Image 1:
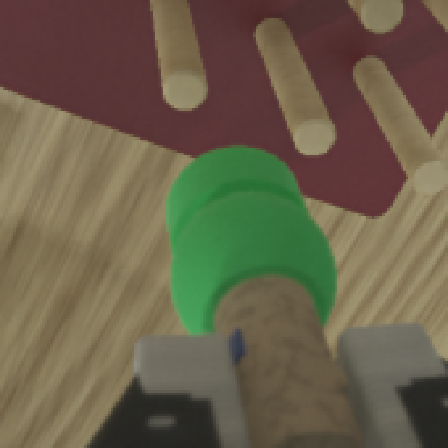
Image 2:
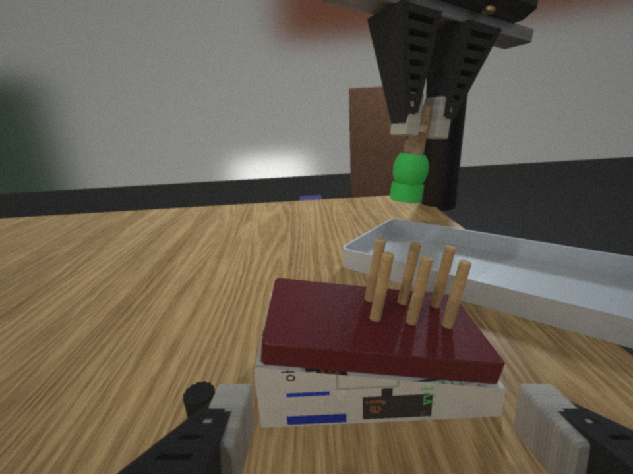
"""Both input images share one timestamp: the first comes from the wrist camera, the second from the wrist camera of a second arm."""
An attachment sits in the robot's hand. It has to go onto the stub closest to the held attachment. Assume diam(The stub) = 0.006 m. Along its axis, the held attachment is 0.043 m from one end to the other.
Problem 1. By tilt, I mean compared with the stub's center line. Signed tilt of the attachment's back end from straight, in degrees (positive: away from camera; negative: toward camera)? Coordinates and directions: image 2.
+4°

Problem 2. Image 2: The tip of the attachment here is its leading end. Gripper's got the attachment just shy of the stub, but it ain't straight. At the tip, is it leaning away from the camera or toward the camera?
Toward
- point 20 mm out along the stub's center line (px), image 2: [396, 216]
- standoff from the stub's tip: 28.2 mm
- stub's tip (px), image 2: [388, 253]
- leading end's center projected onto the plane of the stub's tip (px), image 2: [393, 253]

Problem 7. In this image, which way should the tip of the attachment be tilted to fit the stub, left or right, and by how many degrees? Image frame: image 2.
Left, 2 degrees

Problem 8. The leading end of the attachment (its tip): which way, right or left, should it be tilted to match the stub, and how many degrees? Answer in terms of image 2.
Left, 2°
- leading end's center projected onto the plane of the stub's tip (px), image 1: [207, 94]
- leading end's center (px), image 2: [405, 200]
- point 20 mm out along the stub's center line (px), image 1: [199, 165]
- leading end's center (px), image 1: [232, 206]
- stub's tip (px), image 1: [185, 91]
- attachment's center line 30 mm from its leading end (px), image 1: [280, 372]

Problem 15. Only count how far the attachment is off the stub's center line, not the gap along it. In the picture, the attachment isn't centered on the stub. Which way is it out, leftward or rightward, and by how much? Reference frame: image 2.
Rightward, 2.6 mm
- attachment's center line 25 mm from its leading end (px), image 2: [414, 146]

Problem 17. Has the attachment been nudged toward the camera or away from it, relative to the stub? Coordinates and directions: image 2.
Away from it

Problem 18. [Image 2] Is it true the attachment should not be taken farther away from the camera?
Yes
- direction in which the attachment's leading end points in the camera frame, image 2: [-0.10, 0.95, 0.28]

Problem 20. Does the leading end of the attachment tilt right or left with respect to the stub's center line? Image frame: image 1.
left

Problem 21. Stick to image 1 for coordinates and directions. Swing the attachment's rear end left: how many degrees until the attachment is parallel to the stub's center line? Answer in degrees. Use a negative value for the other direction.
2

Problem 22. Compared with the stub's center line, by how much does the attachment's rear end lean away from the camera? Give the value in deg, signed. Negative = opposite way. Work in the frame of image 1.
-4

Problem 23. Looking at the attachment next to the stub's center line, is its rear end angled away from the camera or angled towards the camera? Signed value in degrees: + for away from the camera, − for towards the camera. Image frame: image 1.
-4

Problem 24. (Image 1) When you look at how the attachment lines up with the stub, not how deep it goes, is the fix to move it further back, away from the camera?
No

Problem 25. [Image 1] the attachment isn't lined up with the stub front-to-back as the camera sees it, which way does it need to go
forward, toward the camera
